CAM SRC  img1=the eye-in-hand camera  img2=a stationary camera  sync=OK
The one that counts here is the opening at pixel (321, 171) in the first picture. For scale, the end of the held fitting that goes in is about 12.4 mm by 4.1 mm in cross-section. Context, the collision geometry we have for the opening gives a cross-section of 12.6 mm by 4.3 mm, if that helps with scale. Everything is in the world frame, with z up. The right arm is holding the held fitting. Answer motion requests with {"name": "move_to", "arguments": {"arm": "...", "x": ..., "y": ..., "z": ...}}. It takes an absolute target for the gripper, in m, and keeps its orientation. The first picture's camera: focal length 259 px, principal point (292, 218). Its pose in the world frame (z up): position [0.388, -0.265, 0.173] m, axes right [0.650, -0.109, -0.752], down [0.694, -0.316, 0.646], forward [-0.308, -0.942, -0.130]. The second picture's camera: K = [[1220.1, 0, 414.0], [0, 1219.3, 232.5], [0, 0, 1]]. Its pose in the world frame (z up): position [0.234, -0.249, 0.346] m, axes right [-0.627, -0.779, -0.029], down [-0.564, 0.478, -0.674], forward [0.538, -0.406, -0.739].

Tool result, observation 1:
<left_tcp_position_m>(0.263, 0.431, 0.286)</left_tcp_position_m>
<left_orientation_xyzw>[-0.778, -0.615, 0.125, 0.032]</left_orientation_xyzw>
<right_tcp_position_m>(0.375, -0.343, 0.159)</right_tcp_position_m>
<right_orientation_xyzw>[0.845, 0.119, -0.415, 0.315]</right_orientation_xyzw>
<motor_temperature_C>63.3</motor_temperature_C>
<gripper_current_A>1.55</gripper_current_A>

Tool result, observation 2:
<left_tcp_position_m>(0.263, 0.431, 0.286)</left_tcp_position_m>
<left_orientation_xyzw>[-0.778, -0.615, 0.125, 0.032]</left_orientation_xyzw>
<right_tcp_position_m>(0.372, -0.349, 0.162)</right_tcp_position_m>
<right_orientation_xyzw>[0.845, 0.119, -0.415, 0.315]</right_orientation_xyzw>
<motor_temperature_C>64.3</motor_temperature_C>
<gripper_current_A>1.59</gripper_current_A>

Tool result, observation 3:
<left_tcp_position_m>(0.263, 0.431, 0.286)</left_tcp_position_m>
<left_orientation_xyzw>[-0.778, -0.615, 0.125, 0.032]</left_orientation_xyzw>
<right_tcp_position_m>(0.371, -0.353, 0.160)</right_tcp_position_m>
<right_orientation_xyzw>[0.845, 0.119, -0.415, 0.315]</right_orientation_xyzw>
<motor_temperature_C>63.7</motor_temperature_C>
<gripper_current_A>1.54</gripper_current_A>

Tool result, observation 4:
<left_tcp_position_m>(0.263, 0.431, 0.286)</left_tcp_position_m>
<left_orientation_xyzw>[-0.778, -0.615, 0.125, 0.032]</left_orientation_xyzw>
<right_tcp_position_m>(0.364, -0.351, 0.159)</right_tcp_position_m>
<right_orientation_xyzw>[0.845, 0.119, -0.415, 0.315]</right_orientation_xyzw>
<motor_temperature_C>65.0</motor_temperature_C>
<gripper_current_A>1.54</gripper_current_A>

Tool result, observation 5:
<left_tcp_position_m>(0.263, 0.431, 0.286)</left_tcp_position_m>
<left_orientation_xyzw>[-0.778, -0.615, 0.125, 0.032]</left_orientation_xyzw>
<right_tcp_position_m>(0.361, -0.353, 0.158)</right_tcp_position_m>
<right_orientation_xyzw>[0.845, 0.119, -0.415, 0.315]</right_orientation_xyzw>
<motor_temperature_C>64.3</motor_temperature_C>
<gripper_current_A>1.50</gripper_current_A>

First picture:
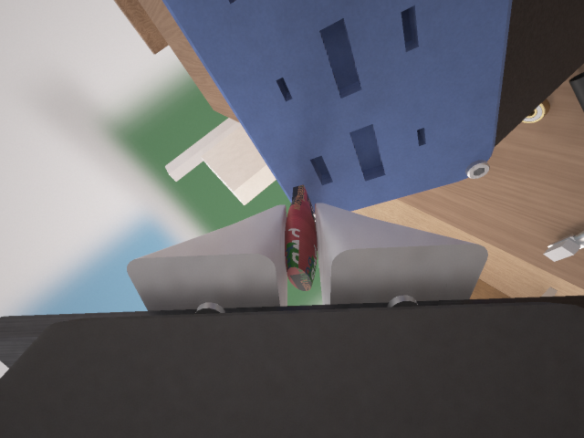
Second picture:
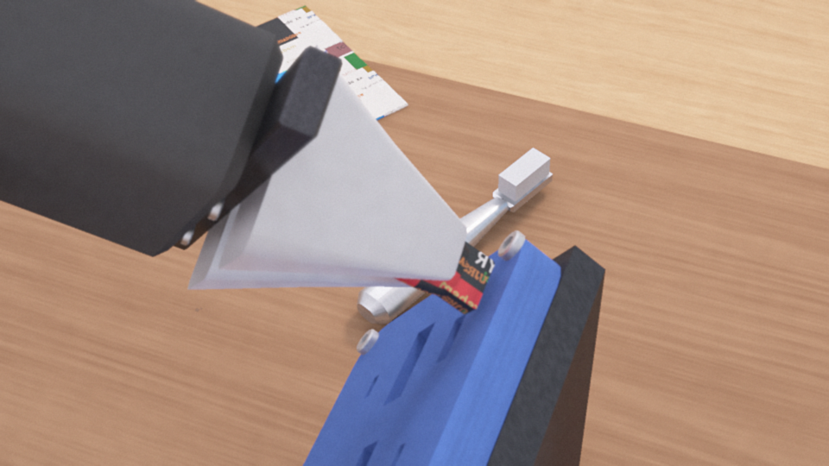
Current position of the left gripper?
(0.263, 0.431, 0.286)

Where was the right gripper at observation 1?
(0.375, -0.343, 0.159)
